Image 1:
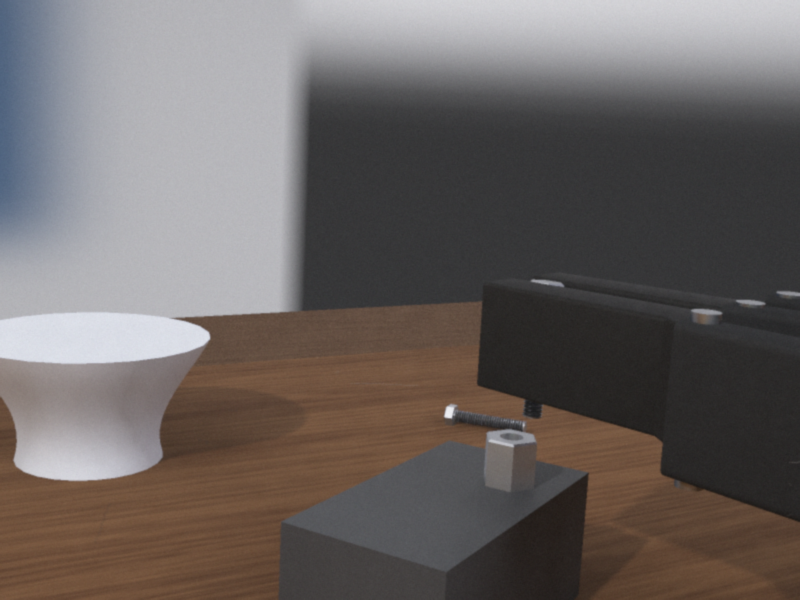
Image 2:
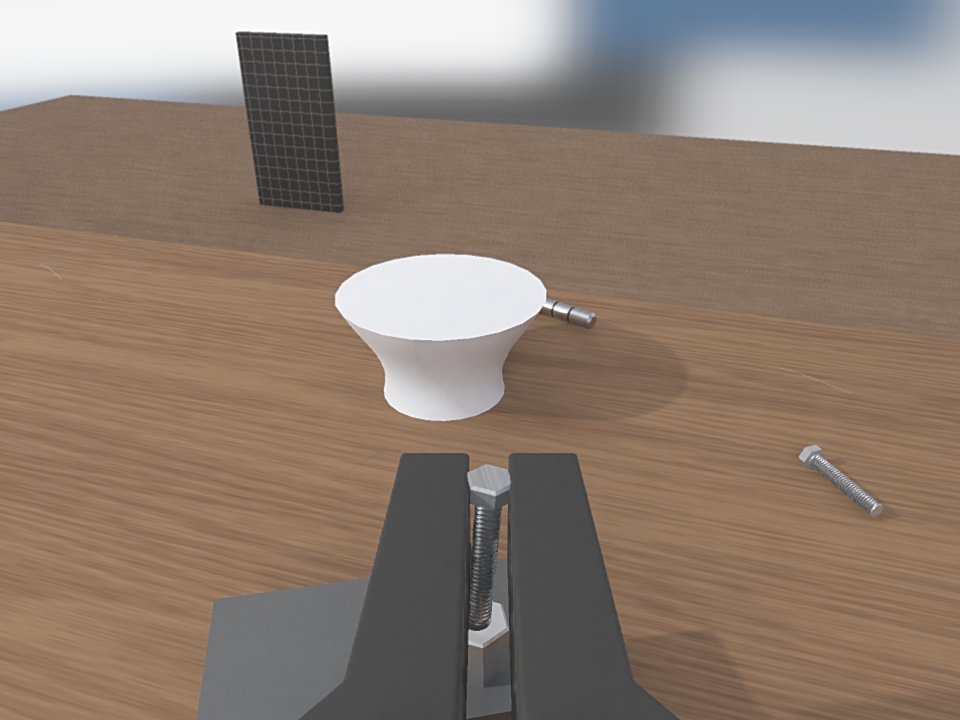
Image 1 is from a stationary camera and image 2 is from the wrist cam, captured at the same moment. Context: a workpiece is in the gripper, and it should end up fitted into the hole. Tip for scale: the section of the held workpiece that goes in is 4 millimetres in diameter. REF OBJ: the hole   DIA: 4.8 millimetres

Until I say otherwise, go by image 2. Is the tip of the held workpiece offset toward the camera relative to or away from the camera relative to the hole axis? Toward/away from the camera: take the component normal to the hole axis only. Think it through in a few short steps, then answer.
Image 2: bottom at x=478, y=616, hole at x=476, y=619
Image 1: bottom at x=531, y=416, hole at x=511, y=436
Let g be the gap along the axis, d the offset away from image 2's camera, and s the offset to the right in image 2
s ≈ 0.3 mm
In image 2 it looks 0.4 mm out along the axis: 0.68 g + 0.73 d = 0.4
In image 1 it looks 4.3 mm out along the axis: 0.96 g + 0.16 d + 0.24 s = 4.3
Solving: g = 5.1 mm, d = -4.2 mm
Answer: toward
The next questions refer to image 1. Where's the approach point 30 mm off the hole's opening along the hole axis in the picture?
x=522, y=289
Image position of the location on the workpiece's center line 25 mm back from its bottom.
x=546, y=291
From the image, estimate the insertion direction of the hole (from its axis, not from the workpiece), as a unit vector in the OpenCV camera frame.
[-0.05, 0.98, 0.17]
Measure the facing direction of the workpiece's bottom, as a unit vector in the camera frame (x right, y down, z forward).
[-0.10, 0.99, 0.12]
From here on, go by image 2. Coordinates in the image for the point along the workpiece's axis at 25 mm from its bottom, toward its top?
x=489, y=488
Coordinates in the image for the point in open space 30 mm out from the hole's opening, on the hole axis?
x=475, y=470
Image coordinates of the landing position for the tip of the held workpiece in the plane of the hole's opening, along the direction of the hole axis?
x=478, y=640
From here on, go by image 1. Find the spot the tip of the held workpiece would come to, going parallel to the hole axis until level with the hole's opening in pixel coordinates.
x=530, y=441
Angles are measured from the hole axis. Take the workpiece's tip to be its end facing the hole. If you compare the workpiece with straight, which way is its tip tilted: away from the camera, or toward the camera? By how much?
Toward the camera, 3 degrees
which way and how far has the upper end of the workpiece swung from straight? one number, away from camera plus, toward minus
+3°
